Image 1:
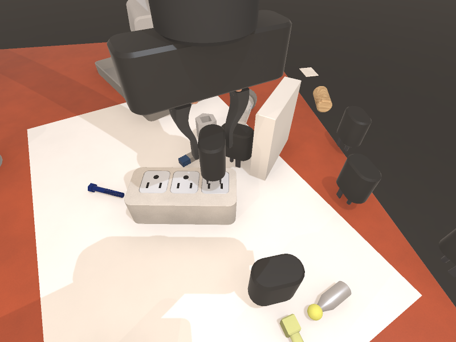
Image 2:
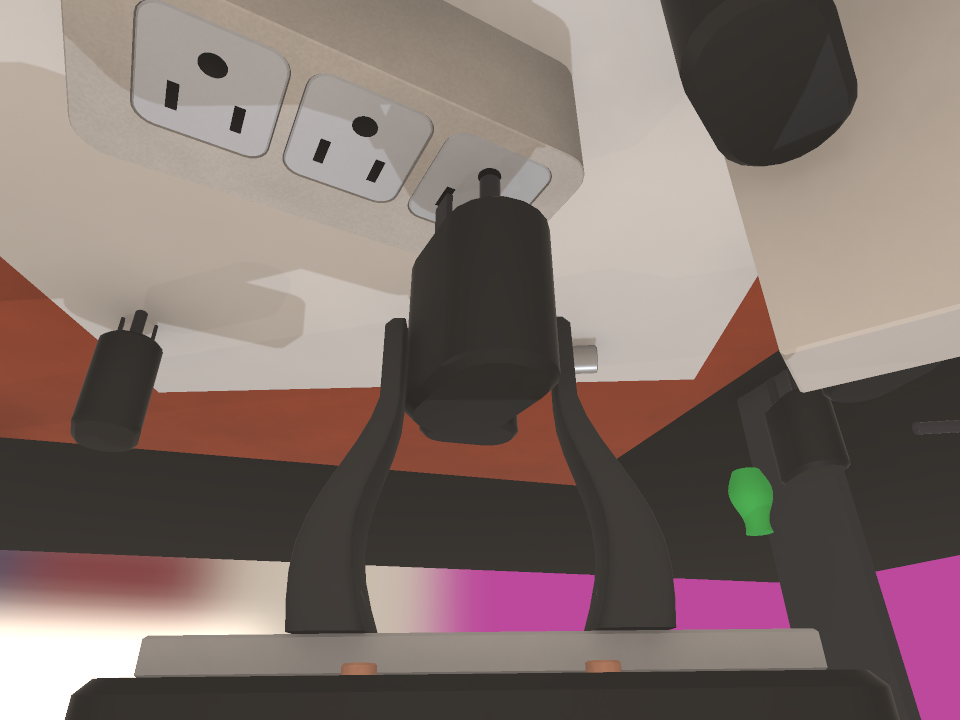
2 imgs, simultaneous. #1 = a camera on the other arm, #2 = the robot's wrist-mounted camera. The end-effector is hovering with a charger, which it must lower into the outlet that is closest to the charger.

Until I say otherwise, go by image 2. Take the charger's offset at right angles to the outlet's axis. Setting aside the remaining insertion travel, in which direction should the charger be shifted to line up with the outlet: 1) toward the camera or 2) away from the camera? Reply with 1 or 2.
2
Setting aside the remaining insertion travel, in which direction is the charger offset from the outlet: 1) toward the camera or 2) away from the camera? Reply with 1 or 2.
1
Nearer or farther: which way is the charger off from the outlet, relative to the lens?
Nearer
